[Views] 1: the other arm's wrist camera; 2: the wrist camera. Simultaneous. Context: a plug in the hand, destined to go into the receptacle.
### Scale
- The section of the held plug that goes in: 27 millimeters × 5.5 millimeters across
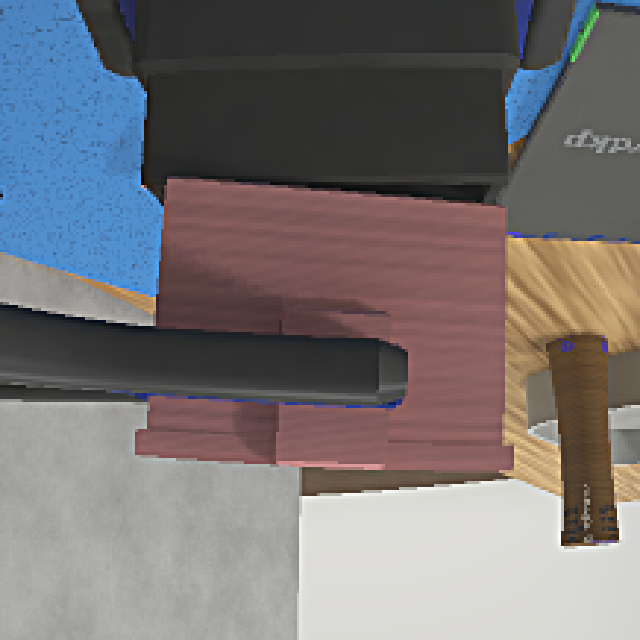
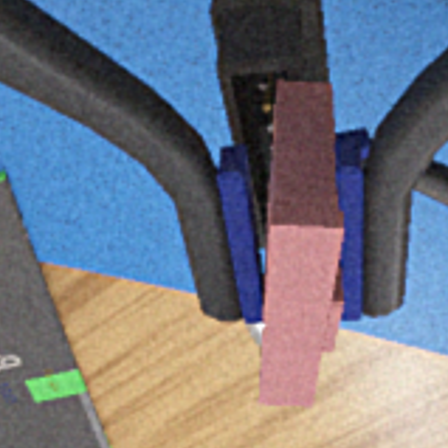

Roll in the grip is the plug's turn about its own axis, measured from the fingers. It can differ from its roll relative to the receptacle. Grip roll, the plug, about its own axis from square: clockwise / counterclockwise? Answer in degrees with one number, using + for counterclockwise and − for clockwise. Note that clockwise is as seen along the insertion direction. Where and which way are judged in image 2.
-8
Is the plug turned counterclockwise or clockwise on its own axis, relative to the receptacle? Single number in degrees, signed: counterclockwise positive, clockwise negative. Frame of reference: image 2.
-10
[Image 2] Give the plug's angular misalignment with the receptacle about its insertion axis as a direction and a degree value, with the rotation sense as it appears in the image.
clockwise 10 deg
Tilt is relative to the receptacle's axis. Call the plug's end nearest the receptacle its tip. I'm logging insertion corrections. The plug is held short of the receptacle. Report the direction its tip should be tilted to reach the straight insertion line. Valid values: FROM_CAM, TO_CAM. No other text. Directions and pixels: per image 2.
TO_CAM
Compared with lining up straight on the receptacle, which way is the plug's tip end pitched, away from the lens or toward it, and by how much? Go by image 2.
Away from the lens, 3°
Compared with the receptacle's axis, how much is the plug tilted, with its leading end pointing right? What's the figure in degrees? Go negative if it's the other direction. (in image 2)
-1
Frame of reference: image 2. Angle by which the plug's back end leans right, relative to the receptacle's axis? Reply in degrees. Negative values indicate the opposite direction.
1
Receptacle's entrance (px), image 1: (325, 195)
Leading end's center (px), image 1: (336, 198)
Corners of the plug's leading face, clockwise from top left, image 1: (167, 174), (505, 203), (485, 220), (170, 194)
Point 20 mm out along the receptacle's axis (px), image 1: (326, 437)
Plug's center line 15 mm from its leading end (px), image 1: (327, 384)
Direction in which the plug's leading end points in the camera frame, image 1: [0.04, -0.97, 0.24]
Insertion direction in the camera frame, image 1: [-0.01, -0.98, 0.22]
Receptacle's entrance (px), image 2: (275, 166)
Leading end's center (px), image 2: (295, 176)
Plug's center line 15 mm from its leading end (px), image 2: (294, 278)
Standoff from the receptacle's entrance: 0.9 mm
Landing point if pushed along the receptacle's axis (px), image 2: (295, 171)
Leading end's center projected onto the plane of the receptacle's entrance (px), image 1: (336, 188)
